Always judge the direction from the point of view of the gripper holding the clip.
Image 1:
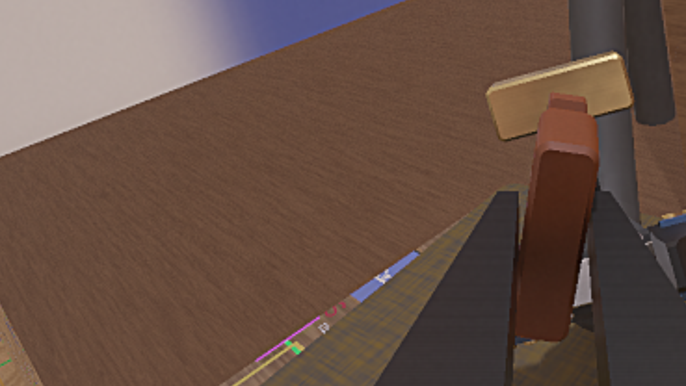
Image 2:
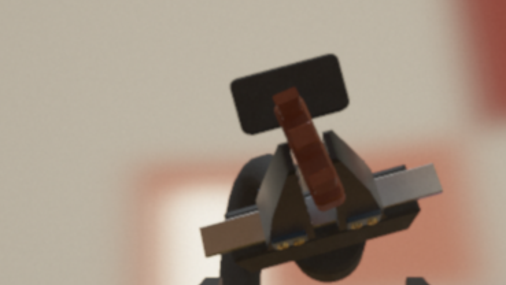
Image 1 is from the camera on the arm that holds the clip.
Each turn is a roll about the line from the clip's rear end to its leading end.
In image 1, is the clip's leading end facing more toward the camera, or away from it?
away
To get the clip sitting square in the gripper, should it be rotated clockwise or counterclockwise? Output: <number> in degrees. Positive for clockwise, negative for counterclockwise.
-8
